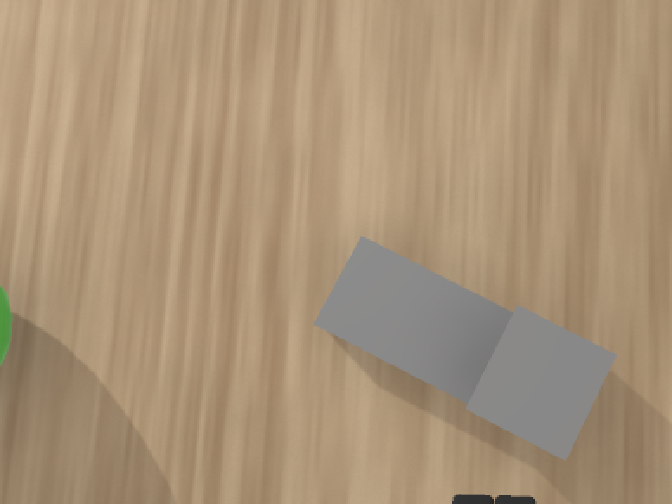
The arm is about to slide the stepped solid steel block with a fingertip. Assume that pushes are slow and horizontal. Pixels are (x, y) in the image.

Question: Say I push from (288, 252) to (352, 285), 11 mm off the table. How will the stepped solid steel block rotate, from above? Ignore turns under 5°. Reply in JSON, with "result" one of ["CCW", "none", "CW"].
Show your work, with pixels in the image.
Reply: In the image, it goes mostly right.
The center of mass is at (493, 358).
The push's line passes through the center of mass.
Pushing right, through the center of mass, slides it with almost no turn.
Answer: {"result": "none"}
